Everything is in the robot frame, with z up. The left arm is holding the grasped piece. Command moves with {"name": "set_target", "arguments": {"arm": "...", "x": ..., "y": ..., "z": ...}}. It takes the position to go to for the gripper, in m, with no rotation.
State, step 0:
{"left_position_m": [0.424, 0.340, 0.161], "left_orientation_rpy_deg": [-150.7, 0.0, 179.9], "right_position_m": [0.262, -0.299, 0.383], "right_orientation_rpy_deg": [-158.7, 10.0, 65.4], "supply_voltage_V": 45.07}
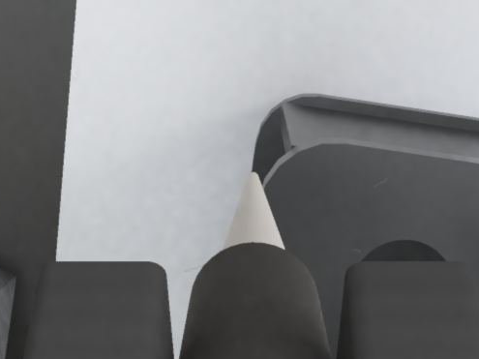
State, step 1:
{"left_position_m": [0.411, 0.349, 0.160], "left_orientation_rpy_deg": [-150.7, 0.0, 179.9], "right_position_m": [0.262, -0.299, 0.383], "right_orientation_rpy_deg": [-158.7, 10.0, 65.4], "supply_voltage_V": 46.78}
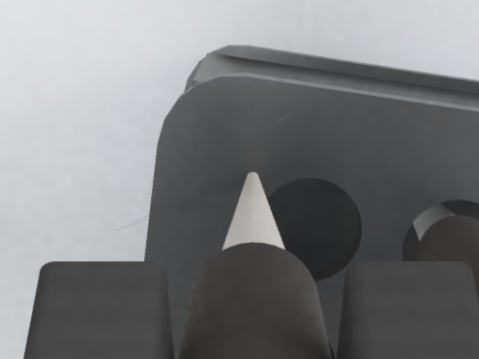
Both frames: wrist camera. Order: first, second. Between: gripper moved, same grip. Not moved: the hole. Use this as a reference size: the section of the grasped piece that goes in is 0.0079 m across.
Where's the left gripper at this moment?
[0.411, 0.349, 0.160]
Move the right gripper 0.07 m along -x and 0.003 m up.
{"name": "set_target", "arguments": {"arm": "right", "x": 0.192, "y": -0.299, "z": 0.386}}
